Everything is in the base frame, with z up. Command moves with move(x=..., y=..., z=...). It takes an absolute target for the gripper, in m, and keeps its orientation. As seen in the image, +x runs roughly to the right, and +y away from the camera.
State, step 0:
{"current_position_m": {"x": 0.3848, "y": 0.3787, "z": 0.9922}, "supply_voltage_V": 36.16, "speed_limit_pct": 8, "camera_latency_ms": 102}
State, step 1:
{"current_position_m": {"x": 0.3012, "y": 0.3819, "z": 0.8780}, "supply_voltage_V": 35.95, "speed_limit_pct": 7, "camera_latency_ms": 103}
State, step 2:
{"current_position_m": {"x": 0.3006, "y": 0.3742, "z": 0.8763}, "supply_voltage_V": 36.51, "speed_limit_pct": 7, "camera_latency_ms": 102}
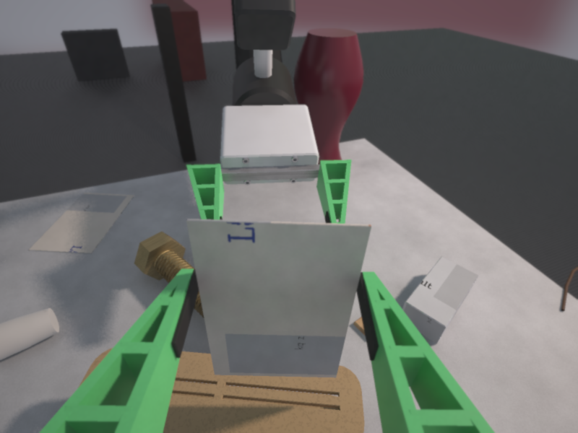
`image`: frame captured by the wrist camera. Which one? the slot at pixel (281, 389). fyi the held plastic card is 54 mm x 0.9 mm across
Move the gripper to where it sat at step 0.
move(x=0.3848, y=0.3787, z=0.9922)
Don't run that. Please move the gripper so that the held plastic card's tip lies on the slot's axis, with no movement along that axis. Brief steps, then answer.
Now at {"x": 0.3006, "y": 0.3742, "z": 0.8763}
Move by {"x": 0.0026, "y": 0.0017, "z": 0.0000}
x: 0.3006 + 0.0026 = 0.3032
y: 0.3742 + 0.0017 = 0.3759
z: 0.8763 + 0.0000 = 0.8763
So: move(x=0.3032, y=0.3759, z=0.8763)
